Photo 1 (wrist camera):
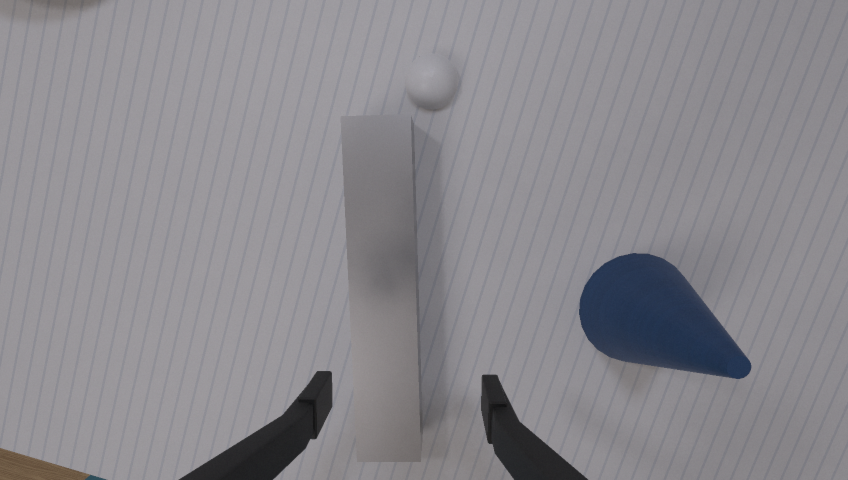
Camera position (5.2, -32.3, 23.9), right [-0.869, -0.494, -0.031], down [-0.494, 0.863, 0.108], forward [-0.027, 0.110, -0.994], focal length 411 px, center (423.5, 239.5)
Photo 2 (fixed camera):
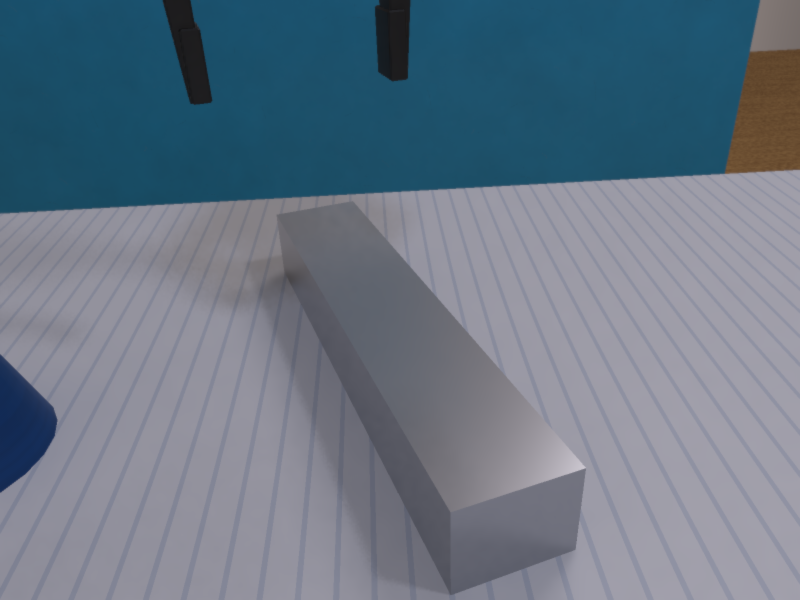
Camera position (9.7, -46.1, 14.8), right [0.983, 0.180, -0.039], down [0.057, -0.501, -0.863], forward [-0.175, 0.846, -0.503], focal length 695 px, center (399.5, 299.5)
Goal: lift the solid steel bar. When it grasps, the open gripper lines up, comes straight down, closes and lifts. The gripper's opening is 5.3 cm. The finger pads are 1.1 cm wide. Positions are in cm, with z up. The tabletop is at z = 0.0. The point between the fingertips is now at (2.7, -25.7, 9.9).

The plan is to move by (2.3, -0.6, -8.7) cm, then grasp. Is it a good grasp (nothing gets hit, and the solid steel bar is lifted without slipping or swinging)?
Yes.

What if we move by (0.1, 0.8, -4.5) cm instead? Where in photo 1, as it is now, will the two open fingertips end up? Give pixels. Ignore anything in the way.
(347, 356) and (460, 358)

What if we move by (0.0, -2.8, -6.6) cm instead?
(391, 283) and (495, 285)
